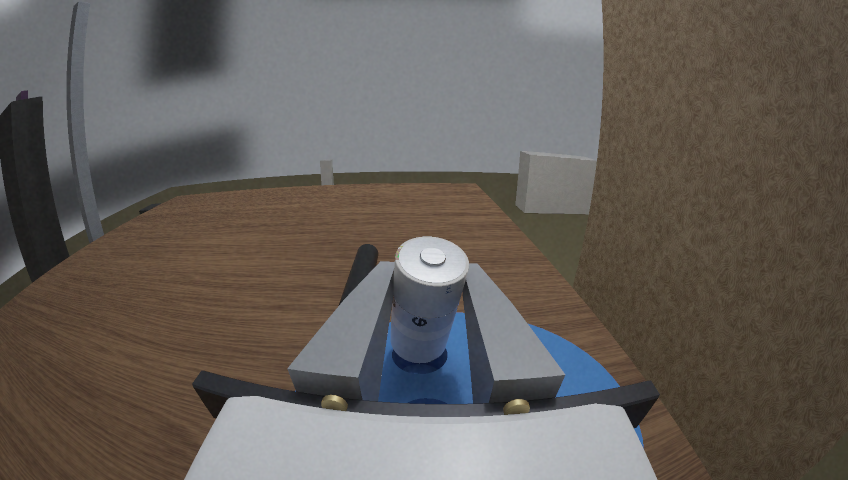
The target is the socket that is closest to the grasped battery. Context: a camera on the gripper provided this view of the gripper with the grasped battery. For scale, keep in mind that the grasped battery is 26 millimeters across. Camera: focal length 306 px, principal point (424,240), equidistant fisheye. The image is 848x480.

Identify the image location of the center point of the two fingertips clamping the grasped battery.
(428,267)

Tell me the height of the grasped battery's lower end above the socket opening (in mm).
8.8

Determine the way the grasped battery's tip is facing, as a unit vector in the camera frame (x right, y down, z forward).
[-0.11, 0.79, 0.60]

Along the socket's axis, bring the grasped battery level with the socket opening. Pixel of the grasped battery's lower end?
(418,352)

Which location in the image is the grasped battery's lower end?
(418,339)

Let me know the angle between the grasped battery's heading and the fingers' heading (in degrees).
76

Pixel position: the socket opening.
(419,353)

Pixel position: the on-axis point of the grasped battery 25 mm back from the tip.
(424,305)

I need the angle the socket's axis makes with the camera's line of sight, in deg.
46

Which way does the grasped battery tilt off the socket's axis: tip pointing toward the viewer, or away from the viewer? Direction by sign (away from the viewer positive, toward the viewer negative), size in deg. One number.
+15

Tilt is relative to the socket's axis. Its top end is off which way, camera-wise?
Toward the camera.

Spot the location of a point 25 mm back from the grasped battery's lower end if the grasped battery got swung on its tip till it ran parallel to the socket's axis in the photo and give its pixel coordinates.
(418,294)

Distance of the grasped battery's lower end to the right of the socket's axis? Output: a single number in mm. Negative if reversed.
-0.6

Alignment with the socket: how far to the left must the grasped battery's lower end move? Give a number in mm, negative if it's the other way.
-0.6
